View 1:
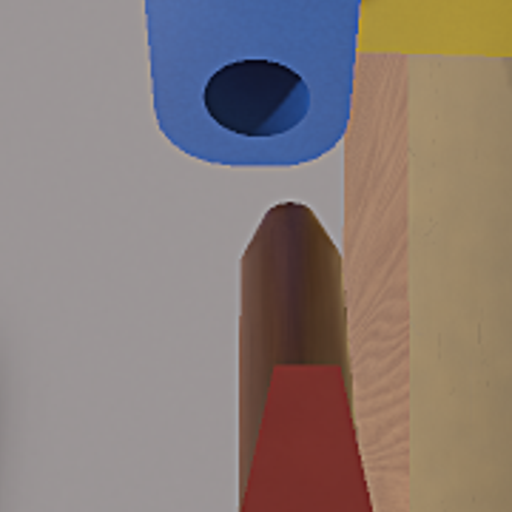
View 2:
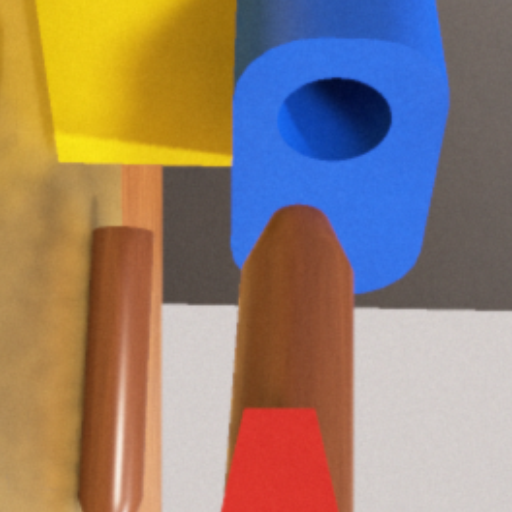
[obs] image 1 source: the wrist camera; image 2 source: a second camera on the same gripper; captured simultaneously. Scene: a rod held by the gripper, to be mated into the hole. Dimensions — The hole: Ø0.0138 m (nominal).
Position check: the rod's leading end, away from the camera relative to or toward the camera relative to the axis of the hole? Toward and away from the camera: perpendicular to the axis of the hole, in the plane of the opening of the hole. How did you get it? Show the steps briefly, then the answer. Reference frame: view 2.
View 2: tip at (299, 222), hole at (334, 120)
View 1: tip at (289, 221), hole at (257, 99)
Let g be the gap along the axis, d the offset away from view 2's camera, and s the offset to the right in view 2
s ≈ -4.4 mm
In view 2 it looks 10.8 mm out along the axis: 0.69 g + 0.73 d + 0.02 s = 10.8
In view 1 it looks 14.2 mm out along the axis: 0.69 g - 0.72 d + 0.09 s = 14.2
Solving: g = 18.5 mm, d = -2.6 mm
Answer: Toward
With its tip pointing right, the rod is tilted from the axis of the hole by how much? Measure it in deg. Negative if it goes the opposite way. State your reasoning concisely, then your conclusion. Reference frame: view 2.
Tip at (299, 222)
20 mm back along its center line: (293, 385)
If it were straight, that would be at (302, 378)
The difference has a component of 10.1 px left
At about 10.4 px/mm, that's 10.1 / 10.4 = 1.0 mm
Its rear end leans asin(1.0 / 20) = 3° that way, so its tip points right
Answer: +3
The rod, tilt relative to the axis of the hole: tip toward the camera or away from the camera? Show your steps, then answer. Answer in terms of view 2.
If it were straight, the rod would be seen about 48° from end-on
It's seen about 52° from end-on
Its rear end leans 52 - 48 = 4° away from the camera, so its tip points toward the camera
Answer: Toward
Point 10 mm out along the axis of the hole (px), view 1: (253, 155)
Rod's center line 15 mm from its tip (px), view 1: (293, 320)
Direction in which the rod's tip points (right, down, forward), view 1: [-0.04, -0.69, 0.72]
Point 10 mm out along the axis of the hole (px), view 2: (337, 180)
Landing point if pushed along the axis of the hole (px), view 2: (297, 106)
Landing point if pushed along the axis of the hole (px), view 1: (292, 112)
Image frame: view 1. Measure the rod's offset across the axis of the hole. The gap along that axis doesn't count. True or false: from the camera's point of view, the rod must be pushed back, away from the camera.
False
